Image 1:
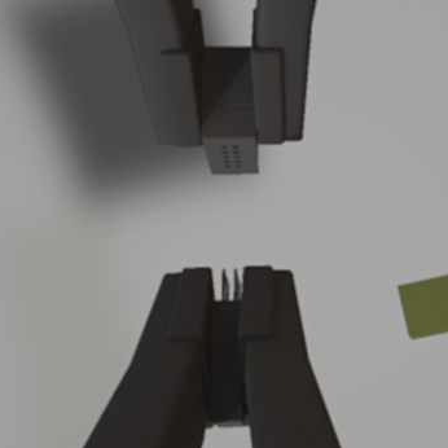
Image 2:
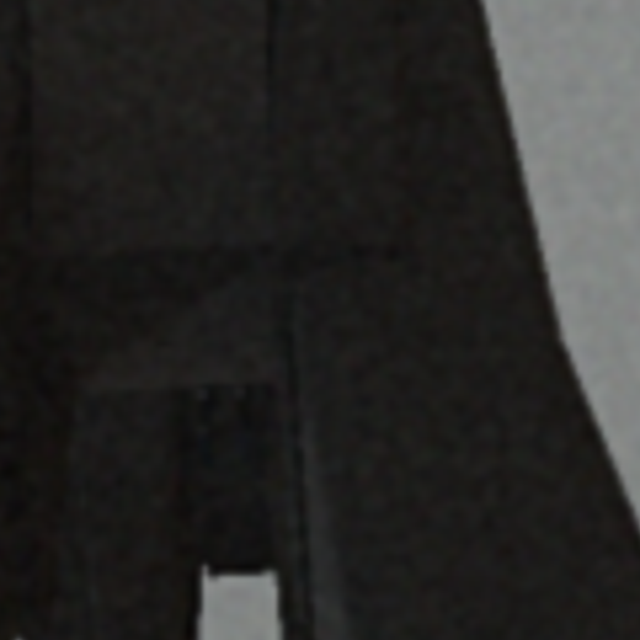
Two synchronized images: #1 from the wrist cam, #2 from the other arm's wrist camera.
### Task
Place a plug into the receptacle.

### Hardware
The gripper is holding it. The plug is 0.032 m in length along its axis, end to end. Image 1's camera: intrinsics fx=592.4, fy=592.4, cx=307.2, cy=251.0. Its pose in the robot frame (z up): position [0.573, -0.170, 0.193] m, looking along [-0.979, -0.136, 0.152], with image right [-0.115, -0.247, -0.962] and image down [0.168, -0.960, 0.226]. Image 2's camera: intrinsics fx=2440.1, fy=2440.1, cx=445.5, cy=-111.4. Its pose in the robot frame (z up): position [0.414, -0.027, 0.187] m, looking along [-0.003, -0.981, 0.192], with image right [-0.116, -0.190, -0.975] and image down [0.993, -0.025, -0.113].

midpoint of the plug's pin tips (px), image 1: (231, 276)
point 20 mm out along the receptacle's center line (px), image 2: (211, 320)
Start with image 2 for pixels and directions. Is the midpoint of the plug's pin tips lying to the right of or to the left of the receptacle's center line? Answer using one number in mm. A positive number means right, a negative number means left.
0.0
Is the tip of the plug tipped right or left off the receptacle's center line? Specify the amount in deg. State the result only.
right, 1°
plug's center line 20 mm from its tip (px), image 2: (236, 445)
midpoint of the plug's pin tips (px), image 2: (220, 358)
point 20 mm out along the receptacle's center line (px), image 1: (231, 237)
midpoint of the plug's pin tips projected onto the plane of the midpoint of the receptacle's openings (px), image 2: (188, 219)
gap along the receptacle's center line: 29.2 mm
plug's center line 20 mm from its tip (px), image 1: (230, 366)
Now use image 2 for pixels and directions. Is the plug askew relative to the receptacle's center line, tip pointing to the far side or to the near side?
far side
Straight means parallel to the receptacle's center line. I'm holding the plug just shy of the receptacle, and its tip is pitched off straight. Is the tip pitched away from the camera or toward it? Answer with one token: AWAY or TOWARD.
AWAY
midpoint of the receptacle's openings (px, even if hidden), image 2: (187, 220)
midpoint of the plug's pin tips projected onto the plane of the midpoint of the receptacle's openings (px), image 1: (232, 157)
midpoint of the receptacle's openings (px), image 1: (232, 157)
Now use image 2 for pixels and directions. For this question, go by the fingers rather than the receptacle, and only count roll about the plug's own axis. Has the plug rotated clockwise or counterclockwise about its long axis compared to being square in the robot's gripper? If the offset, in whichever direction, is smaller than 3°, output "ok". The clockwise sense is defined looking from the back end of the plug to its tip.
ok
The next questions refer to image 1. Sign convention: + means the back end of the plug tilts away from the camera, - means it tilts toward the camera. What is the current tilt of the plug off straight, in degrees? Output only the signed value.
-3
